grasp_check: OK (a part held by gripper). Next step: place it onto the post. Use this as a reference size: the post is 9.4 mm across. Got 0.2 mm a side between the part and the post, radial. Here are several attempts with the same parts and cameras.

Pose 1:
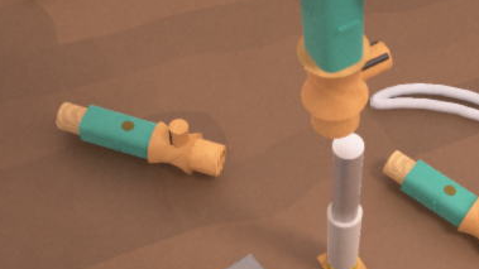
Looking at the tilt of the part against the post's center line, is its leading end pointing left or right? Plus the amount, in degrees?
Right, 2°

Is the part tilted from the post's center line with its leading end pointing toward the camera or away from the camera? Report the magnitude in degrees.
Toward, 2°

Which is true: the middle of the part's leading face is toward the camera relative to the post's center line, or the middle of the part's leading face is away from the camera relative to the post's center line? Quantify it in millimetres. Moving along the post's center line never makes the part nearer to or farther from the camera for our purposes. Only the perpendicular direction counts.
Away, 1 mm
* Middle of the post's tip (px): (348, 145)
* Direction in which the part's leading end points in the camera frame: [0.02, 0.49, 0.87]

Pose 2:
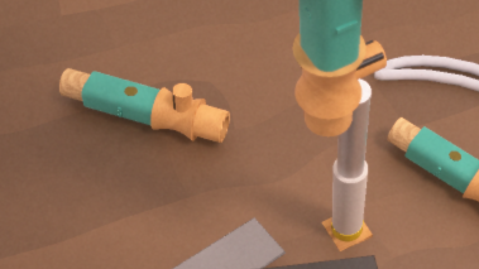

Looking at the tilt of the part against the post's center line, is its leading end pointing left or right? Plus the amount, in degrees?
0°

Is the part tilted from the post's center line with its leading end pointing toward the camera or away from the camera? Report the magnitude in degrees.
0°

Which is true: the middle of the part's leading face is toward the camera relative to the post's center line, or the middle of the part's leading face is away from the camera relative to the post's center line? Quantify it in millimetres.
Toward, 12 mm
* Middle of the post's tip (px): (355, 91)
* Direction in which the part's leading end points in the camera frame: [-0.02, 0.48, 0.88]

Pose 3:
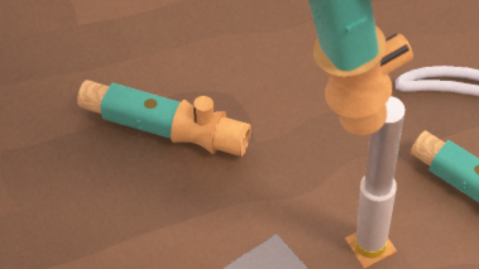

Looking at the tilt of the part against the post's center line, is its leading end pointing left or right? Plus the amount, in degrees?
Right, 10°

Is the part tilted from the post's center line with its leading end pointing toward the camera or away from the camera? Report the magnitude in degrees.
Away, 1°

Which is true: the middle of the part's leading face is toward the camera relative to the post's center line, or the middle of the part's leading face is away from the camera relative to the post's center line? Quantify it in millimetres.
Toward, 4 mm
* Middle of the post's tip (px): (388, 109)
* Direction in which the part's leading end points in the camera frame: [0.16, 0.47, 0.87]

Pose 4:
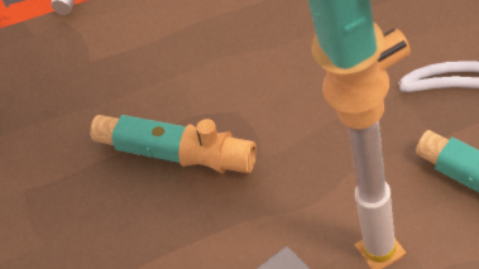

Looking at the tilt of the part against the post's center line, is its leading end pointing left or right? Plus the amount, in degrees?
Right, 2°

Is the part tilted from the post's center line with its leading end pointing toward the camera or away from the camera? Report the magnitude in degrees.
Away, 2°

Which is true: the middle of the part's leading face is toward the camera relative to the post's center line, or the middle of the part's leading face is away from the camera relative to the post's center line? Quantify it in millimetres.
0 mm
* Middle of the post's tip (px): (362, 119)
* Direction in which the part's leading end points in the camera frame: [0.14, 0.43, 0.89]

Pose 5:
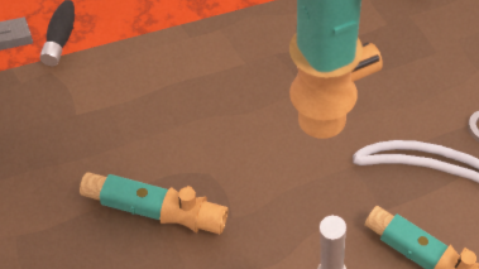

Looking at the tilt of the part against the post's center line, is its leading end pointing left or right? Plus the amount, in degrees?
Left, 2°

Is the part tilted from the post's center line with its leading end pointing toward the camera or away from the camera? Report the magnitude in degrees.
Toward, 2°

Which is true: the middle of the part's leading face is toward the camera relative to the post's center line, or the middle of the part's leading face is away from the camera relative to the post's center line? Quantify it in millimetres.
Away, 3 mm
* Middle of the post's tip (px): (332, 227)
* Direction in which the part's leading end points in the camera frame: [-0.05, 0.49, 0.87]

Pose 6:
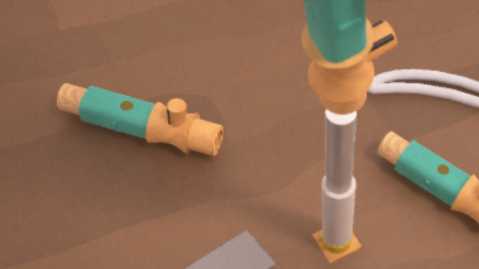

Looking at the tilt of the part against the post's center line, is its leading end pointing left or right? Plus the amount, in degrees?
Right, 4°

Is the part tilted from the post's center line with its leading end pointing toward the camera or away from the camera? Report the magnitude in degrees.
Away, 9°

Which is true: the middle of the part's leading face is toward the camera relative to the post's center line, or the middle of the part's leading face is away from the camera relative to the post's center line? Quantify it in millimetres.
Toward, 3 mm
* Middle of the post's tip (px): (341, 111)
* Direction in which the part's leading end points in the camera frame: [0.06, 0.34, 0.94]

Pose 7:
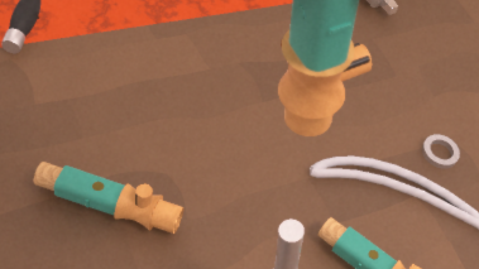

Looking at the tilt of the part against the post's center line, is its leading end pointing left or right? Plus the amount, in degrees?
0°

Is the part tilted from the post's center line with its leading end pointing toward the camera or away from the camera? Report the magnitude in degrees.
0°

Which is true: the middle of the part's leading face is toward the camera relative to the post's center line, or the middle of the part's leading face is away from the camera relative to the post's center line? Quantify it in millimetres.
0 mm
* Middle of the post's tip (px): (291, 230)
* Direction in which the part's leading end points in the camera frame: [-0.12, 0.48, 0.87]

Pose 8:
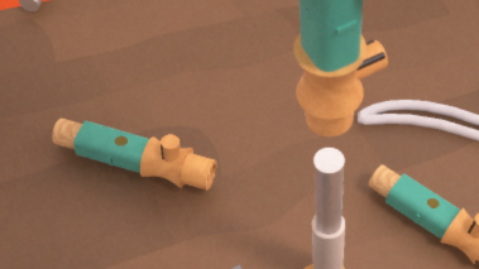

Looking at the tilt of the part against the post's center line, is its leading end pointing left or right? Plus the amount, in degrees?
0°

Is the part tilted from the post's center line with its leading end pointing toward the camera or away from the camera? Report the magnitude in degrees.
0°

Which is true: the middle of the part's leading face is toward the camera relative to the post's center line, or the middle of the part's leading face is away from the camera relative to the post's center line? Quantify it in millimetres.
0 mm
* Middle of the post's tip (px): (329, 160)
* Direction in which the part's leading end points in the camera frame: [-0.01, 0.48, 0.88]
